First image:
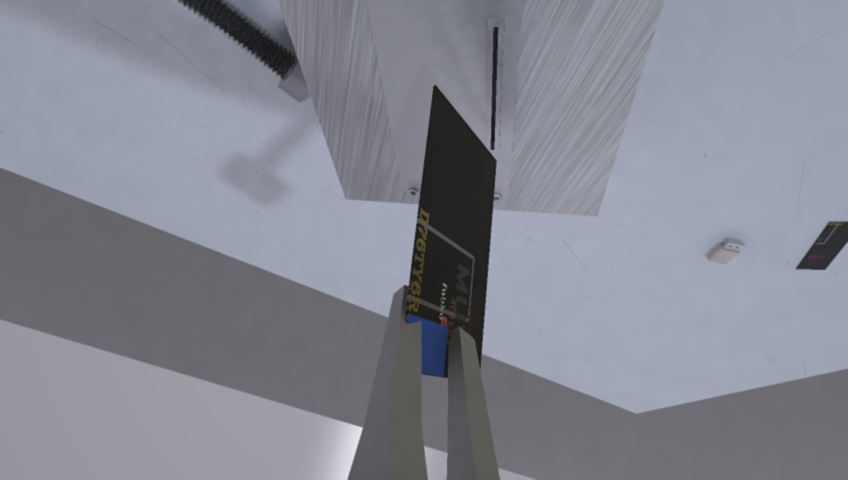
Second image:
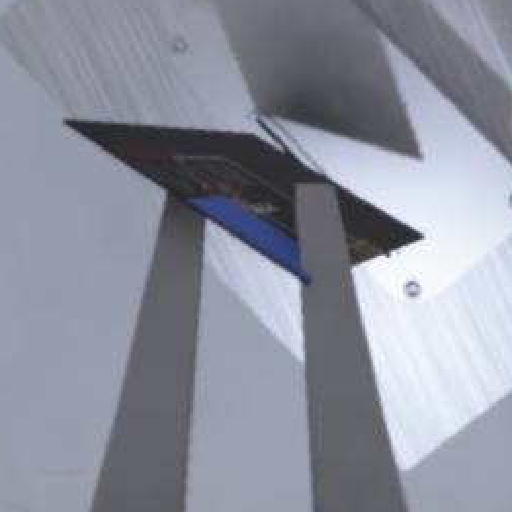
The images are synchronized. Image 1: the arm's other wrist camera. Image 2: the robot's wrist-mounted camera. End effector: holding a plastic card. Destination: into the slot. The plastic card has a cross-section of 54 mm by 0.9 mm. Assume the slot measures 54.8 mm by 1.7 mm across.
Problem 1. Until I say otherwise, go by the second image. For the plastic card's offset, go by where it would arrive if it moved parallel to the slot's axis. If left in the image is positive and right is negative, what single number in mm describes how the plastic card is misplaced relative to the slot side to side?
-2.5 mm

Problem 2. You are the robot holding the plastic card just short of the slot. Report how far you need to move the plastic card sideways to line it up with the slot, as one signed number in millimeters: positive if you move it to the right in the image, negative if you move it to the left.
-2.5 mm

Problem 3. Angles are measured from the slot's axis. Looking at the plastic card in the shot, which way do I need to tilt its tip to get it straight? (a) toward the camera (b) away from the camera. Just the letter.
a

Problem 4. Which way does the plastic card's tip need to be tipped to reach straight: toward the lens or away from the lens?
Toward the lens, by 8°.

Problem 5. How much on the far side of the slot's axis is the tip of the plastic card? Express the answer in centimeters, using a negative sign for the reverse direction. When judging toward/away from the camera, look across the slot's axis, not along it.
-0.70

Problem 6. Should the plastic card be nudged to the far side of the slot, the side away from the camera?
Yes

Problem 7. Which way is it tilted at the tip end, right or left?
right

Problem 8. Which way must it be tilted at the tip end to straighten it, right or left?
left

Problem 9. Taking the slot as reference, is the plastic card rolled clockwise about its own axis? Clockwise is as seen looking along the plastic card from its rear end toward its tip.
no

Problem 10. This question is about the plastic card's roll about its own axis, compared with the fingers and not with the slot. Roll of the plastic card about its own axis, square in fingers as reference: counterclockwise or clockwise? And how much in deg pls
29° clockwise
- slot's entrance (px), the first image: [493, 95]
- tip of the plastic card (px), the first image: [469, 127]
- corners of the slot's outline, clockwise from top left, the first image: [493, 28], [498, 28], [494, 148], [490, 148]
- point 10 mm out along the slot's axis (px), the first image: [491, 113]
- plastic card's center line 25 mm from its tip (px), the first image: [462, 192]
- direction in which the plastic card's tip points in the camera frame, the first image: [0.11, -0.95, 0.28]
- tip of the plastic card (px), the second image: [334, 183]
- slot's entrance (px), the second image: [323, 187]
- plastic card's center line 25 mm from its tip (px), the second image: [301, 185]
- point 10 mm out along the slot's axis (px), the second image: [319, 197]
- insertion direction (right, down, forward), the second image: [0.19, -0.13, 0.97]
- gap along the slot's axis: 1.64 cm
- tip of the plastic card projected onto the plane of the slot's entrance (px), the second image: [339, 167]
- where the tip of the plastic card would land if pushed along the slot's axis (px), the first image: [473, 97]

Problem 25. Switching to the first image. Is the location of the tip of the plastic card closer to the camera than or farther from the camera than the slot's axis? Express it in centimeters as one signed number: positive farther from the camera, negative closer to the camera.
0.18

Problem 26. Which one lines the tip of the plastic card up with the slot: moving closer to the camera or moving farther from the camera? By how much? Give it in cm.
0.18 cm closer
